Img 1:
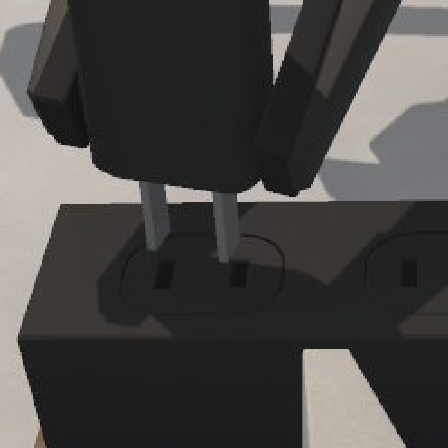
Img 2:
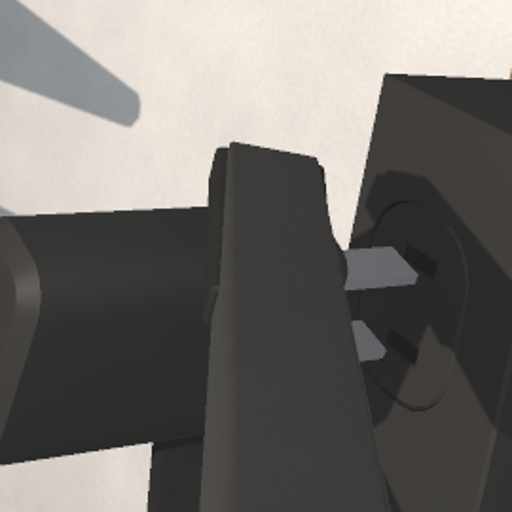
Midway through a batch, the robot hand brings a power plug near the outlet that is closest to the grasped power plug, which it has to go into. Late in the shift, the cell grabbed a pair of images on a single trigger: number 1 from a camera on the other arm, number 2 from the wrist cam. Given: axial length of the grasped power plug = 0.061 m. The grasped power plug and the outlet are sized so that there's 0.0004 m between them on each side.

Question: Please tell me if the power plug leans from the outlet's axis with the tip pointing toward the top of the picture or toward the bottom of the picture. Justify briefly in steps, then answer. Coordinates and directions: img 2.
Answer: Tip at [389, 302]
50 mm back along its center line: [65, 335]
If it were straight, that would be at [58, 320]
The difference has a component of 15.1 px toward the bottom of the picture
At about 8.66 px/mm, that's 15.1 / 8.66 = 1.7 mm
Its back end leans asin(1.7 / 50) = 2° that way, so its tip points toward the top of the picture
Final answer: up
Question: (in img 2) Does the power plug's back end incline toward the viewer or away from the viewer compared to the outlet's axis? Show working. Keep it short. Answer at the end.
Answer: Tip at [389, 302]
50 mm back along its center line: [65, 335]
If it were straight, that would be at [58, 320]
The difference has a component of 6.0 px toward the viewer
At about 3.6 px/mm, that's 6.0 / 3.6 = 1.7 mm
Its back end leans asin(1.7 / 50) = 2° that way, so its tip points away from the viewer
Final answer: toward
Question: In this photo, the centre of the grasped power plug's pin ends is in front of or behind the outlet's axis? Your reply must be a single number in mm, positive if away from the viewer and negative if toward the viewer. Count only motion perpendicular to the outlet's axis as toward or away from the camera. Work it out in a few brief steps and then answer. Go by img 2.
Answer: Img 2: tip at [389, 302], outlet at [408, 304]
Img 1: tip at [194, 247], outlet at [202, 273]
Let g be the gap along the axis, d the offset away from img 2's camera, and s the offset downward in img 2
s ≈ -0.4 mm
In img 2 it looks 2.6 mm out along the axis: 0.78 g + 0.62 d = 2.6
In img 1 it looks 4.5 mm out along the axis: 0.79 g - 0.59 d + 0.16 s = 4.5
Solving: g = 4.6 mm, d = -1.6 mm
Final answer: -1.6
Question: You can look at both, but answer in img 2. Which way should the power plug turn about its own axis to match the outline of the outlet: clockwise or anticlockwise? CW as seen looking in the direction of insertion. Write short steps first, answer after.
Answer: Across its tip, its midline runs from [372, 343] to [407, 260]
Matched to the outlet, that would run from [380, 350] to [399, 253]
So it's rolled about 15° clockwise
Final answer: anticlockwise
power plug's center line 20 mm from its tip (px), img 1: [183, 142]
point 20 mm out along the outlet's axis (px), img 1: [189, 174]
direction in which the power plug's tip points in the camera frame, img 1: [0.05, 0.74, 0.67]
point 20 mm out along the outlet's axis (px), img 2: [290, 311]
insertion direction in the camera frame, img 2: [0.85, 0.08, 0.52]
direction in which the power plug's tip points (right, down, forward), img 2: [0.83, 0.05, 0.55]
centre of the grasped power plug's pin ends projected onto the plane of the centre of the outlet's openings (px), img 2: [415, 300]
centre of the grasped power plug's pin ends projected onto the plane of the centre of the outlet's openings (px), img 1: [197, 269]
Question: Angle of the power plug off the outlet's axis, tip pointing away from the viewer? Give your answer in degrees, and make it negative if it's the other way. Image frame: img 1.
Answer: -2
